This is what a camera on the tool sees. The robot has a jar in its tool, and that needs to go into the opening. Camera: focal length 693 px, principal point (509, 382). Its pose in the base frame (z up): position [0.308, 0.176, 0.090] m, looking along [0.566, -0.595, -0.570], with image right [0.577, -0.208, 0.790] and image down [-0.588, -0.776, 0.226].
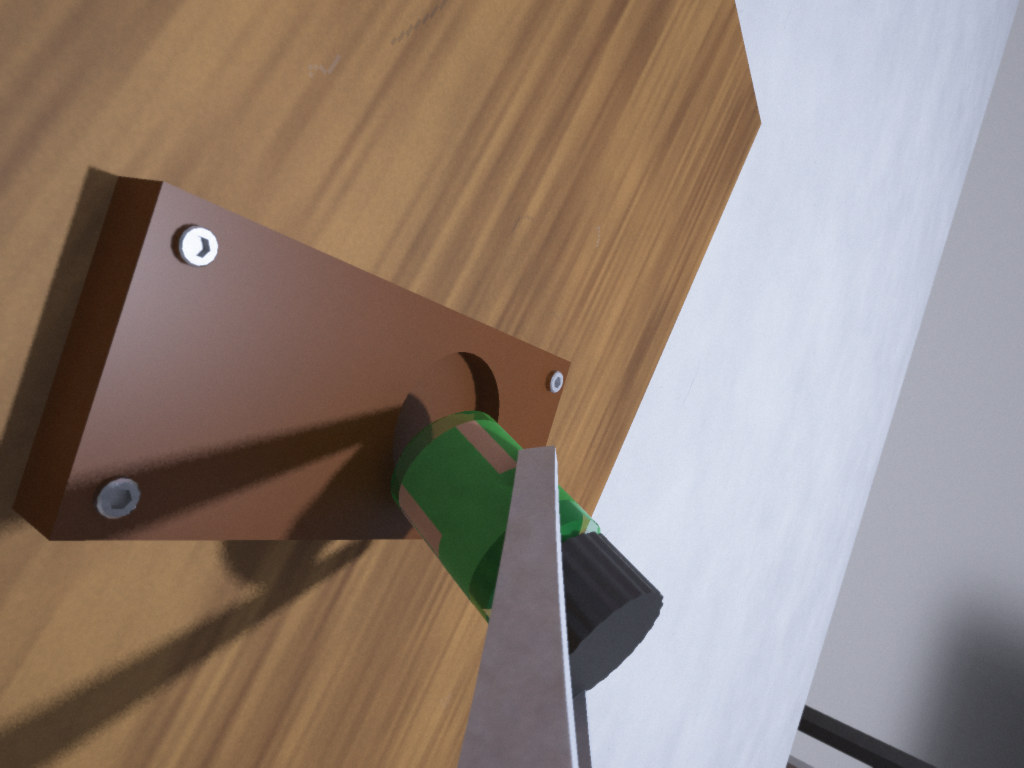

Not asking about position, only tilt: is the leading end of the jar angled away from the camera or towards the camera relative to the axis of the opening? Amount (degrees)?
away, 1°
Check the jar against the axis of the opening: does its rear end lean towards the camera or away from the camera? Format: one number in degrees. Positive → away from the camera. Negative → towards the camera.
-1
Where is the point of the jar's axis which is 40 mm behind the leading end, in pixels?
(591, 628)
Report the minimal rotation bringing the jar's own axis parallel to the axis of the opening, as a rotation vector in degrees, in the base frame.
[-12, 18, 0]
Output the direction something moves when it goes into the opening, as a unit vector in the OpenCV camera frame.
[-0.79, -0.23, 0.57]
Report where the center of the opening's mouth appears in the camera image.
(450, 428)
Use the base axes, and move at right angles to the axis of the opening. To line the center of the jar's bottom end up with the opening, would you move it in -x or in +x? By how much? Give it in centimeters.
+x, 0.67 cm
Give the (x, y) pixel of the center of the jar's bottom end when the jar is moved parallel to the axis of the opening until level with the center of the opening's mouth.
(426, 449)
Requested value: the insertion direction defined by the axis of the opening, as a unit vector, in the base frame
[0.00, 0.00, -1.00]
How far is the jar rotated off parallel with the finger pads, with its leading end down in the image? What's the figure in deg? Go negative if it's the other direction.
-23
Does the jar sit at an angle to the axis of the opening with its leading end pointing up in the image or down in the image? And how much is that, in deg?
up, 22°
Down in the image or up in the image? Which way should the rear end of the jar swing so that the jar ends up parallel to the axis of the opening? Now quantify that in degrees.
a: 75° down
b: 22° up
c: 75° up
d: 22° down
b
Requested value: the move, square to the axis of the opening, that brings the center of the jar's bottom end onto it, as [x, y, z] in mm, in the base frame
[6.7, -0.5, 0.0]
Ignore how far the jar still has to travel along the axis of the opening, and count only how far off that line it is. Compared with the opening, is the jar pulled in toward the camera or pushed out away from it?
Pulled in
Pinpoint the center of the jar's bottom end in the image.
(440, 455)
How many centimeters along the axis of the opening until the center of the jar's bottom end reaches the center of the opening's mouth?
0.35 cm
